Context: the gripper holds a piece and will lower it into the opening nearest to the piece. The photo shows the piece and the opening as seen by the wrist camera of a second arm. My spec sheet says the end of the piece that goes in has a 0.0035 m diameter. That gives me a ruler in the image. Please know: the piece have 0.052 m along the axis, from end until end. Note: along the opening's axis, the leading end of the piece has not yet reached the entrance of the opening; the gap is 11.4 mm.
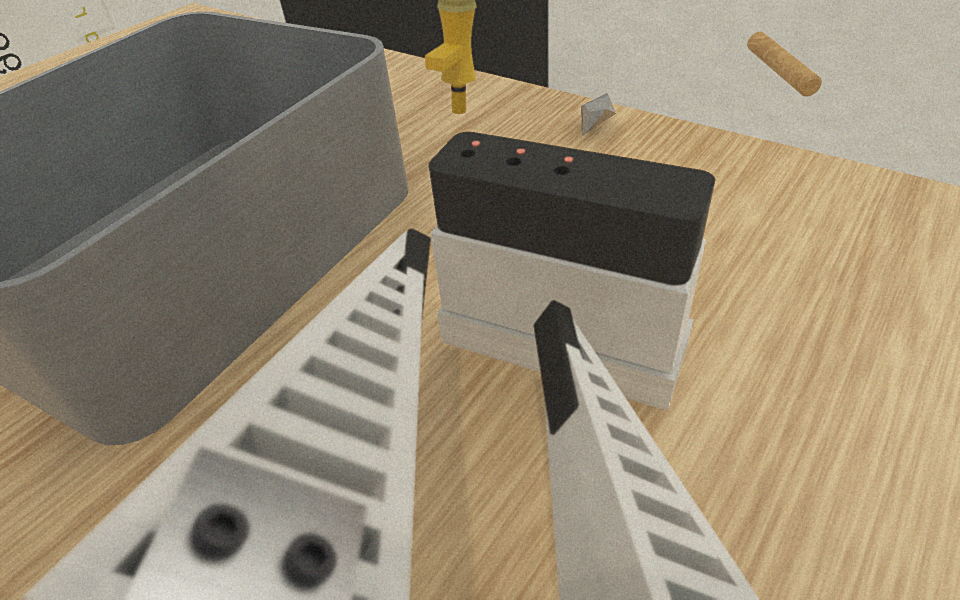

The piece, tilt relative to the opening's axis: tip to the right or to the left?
Left
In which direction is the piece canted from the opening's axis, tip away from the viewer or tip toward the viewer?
Toward
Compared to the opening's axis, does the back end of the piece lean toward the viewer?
No
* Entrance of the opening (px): [467, 153]
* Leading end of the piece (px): [459, 111]
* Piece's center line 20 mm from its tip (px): [457, 25]
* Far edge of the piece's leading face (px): [458, 108]
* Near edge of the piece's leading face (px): [459, 114]
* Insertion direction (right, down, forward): [0.07, 0.72, 0.69]
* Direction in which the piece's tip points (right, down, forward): [0.00, 0.76, 0.65]
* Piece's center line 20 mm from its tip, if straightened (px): [450, 27]
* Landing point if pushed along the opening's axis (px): [463, 153]
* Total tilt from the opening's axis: 5°
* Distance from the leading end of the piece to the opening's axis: 1.2 mm
